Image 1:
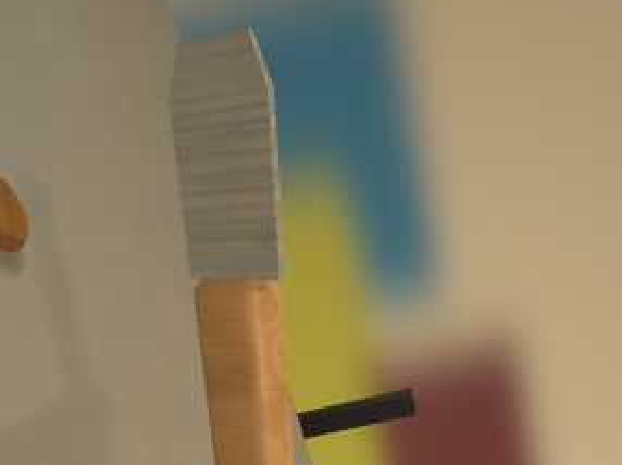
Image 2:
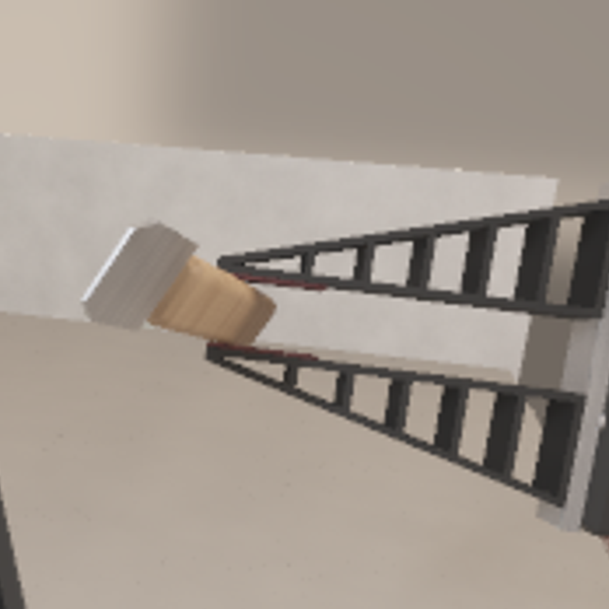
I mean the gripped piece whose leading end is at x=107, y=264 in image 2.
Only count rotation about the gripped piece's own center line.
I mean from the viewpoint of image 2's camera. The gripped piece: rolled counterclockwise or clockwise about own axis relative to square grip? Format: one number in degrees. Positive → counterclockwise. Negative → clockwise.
-29.3

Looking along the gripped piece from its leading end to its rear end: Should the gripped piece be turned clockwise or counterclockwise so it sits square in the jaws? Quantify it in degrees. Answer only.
counterclockwise, 29.3°
